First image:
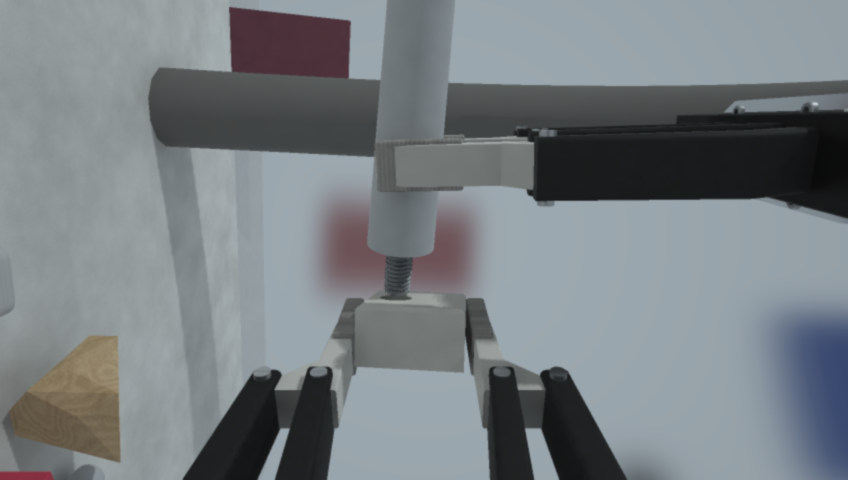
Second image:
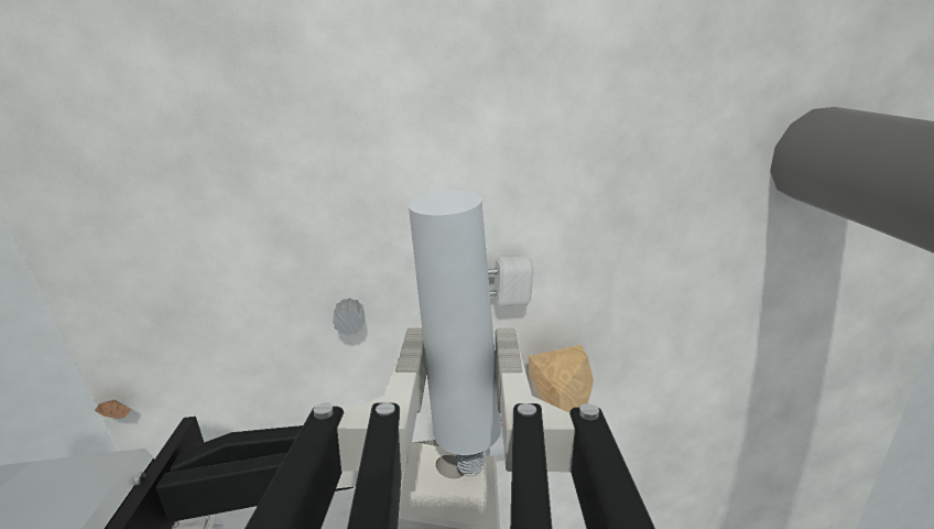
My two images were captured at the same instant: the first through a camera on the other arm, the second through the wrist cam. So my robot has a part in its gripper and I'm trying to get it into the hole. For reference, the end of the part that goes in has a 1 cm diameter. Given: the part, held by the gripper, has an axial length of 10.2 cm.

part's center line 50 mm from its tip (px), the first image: (408, 156)
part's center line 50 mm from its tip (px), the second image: (460, 354)
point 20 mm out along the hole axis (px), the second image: (462, 422)
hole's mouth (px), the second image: (451, 466)
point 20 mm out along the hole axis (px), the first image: (397, 241)

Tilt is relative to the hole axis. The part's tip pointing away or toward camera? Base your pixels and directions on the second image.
away

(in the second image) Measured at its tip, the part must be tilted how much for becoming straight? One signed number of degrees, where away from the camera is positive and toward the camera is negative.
-8.6°
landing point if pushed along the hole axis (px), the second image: (470, 468)
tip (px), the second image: (470, 465)
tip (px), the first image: (396, 290)
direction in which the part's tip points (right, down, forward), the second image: [0.07, 0.89, 0.44]

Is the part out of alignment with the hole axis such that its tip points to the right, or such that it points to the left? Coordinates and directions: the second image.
right

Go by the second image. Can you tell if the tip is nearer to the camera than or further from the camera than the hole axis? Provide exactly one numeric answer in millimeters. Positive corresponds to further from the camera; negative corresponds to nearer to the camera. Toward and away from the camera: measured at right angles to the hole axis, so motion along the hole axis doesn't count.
2.1
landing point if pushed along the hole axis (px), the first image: (396, 294)
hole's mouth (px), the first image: (396, 297)
